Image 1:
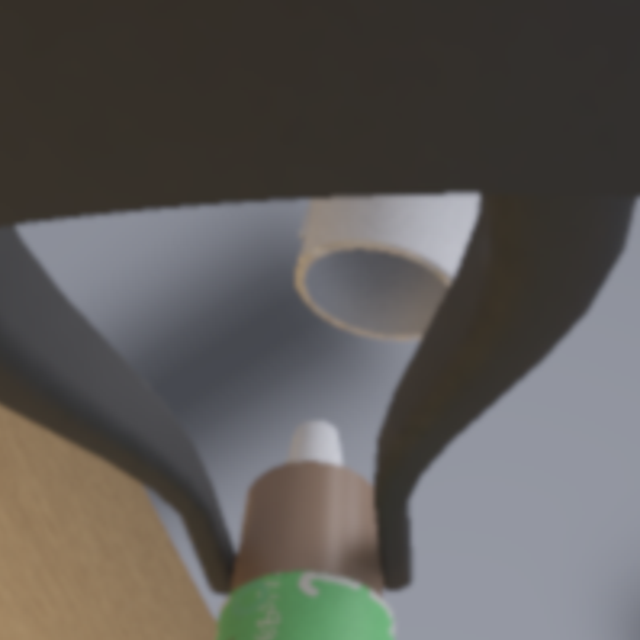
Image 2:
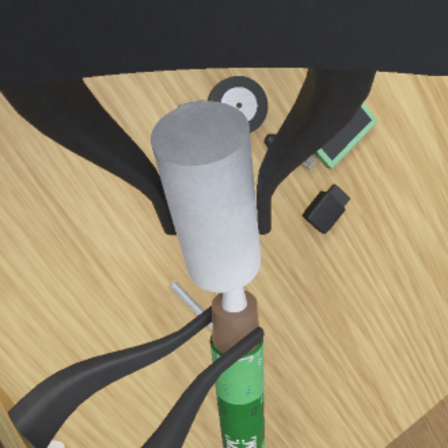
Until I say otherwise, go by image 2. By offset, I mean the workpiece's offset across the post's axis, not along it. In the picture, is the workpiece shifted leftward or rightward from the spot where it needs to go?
It's shifted leftward.
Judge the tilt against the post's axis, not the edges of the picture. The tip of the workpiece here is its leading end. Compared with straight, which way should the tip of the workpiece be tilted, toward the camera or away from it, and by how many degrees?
Toward the camera, 17°
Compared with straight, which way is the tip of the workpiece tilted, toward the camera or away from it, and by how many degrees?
Away from the camera, 17°
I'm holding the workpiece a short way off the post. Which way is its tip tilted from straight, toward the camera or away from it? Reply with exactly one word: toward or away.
away
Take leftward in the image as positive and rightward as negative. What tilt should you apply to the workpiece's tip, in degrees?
4°
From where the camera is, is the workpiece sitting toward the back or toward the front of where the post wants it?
front
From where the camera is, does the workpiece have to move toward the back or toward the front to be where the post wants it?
back
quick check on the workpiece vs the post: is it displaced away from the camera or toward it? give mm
toward the camera, 10.3 mm
